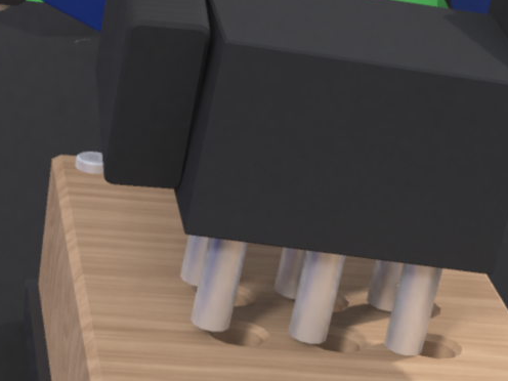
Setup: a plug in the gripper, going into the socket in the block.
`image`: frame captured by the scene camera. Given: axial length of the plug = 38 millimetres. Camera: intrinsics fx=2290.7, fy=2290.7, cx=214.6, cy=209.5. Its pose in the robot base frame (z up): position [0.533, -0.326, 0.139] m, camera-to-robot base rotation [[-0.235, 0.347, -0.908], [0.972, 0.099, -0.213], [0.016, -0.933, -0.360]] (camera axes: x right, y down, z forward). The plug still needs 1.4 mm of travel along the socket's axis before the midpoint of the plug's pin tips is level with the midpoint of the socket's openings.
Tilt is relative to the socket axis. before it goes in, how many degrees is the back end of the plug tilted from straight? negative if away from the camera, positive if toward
+2°
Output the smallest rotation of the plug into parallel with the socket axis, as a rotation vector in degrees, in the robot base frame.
[4, -1, 0]
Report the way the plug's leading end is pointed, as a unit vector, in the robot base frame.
[0.01, -0.18, -0.98]
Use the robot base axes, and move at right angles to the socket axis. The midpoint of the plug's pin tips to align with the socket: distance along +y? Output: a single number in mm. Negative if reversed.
3.1
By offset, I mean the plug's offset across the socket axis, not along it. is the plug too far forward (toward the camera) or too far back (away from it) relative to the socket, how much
too far forward, 2.5 mm
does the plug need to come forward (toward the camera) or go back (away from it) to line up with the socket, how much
back, 2.5 mm
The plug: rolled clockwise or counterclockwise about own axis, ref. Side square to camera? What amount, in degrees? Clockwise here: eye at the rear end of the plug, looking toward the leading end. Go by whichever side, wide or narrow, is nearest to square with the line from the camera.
Counterclockwise, 14 deg
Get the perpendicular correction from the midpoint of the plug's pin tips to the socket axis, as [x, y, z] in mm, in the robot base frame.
[-2.9, 3.1, -0.4]
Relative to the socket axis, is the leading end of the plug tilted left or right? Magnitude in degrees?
Left, 4 deg
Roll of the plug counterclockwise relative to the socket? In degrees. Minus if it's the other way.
0
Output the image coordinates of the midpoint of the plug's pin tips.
(299, 312)
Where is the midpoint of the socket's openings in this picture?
(327, 319)
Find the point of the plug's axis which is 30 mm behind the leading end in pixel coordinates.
(352, 86)
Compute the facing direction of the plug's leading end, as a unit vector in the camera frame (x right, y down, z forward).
[-0.19, 0.90, 0.38]
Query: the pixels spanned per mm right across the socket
8.1
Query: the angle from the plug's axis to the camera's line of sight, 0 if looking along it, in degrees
66 deg
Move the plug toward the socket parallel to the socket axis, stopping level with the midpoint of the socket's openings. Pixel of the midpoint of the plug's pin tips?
(298, 322)
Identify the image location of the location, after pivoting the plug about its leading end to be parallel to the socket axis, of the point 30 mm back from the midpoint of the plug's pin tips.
(334, 80)
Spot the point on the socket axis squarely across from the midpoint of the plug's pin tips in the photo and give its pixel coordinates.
(328, 308)
